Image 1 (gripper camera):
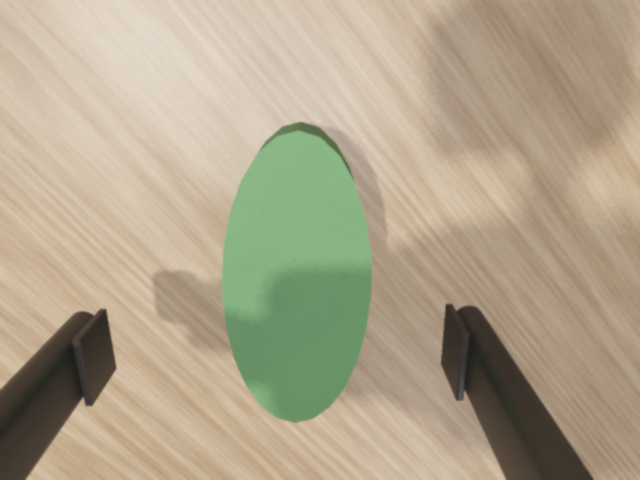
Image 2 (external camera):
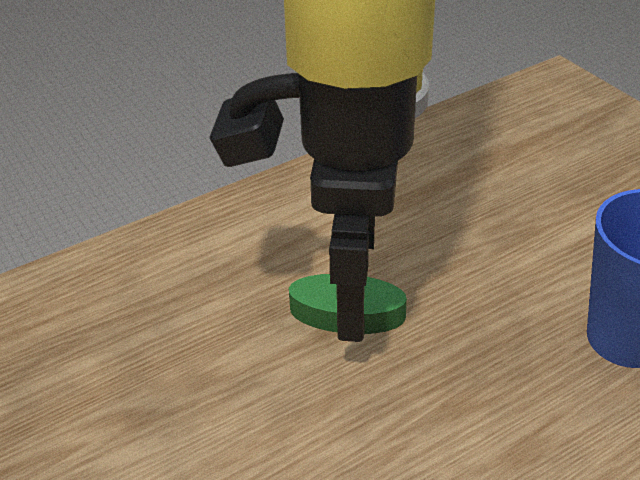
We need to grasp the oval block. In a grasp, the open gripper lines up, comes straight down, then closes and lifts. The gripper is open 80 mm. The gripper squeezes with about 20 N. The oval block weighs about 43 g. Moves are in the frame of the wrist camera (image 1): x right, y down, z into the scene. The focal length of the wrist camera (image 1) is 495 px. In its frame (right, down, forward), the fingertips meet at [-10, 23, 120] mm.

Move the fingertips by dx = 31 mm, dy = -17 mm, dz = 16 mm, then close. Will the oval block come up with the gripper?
No

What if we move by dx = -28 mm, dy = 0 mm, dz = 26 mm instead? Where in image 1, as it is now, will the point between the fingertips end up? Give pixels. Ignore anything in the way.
[191, 319]

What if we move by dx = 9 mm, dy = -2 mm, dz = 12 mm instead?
[313, 320]

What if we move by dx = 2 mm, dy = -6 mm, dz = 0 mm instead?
[284, 310]
